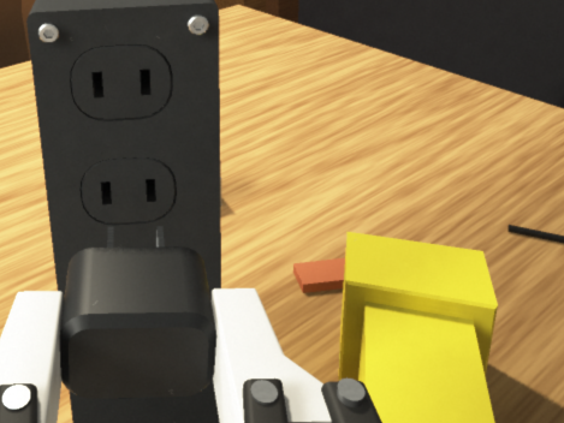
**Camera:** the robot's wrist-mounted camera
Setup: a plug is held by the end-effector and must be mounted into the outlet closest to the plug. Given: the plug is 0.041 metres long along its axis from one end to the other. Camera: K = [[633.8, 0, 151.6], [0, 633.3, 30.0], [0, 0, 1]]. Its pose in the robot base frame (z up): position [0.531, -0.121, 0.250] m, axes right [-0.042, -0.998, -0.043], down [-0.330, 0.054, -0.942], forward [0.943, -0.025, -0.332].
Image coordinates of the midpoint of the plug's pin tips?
x=135, y=235
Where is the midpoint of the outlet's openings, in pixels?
x=128, y=191
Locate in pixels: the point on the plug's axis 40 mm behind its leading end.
x=138, y=361
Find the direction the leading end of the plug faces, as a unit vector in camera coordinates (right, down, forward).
[-0.04, -0.33, 0.94]
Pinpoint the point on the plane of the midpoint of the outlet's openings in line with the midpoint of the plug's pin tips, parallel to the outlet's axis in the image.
x=134, y=199
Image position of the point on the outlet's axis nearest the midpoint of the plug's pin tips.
x=129, y=227
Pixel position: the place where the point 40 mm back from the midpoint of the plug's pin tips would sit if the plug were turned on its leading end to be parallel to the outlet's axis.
x=138, y=361
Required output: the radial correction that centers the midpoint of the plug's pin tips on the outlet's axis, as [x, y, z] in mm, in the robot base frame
[0.0, 1.4, 2.6]
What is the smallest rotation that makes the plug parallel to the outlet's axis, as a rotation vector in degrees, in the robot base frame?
[0, 0, 0]
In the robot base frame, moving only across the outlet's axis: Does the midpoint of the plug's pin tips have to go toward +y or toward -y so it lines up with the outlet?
+y
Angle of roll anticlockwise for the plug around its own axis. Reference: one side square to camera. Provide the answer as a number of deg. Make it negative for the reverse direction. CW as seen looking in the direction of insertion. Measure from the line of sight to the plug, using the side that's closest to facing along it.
-2
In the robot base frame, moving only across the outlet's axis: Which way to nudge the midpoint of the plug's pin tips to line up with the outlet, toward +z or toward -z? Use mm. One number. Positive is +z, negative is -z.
+3
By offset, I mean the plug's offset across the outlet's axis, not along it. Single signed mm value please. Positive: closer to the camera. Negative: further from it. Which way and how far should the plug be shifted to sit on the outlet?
3
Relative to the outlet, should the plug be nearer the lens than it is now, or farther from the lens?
Nearer
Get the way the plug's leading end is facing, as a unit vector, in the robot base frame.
[1.00, 0.00, 0.00]
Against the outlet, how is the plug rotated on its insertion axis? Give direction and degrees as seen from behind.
Clockwise 4°
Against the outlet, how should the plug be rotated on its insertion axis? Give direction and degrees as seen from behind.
Anticlockwise 4°
